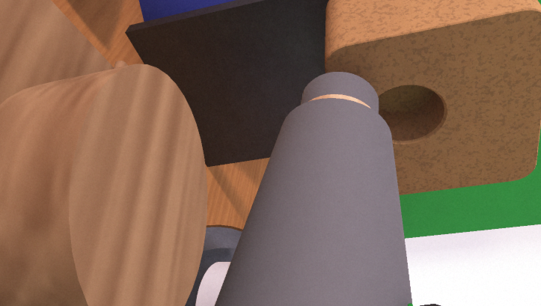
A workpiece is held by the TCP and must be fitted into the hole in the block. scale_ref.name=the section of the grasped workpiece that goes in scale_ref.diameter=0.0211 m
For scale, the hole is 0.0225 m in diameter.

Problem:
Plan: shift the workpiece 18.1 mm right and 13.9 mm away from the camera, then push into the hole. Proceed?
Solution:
Not yet. Swing the workpiece's back end 5.6° right and 2.3° toward the camera, pivoting on its leading end. Then make that move, and slide it straight in.
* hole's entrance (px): (406, 116)
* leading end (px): (340, 100)
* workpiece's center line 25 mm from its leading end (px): (331, 171)
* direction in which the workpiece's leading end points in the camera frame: [0.14, -0.72, 0.68]
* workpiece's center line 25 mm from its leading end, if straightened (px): (341, 168)
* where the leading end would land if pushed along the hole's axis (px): (340, 86)
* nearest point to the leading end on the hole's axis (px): (408, 129)
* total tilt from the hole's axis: 6.0°
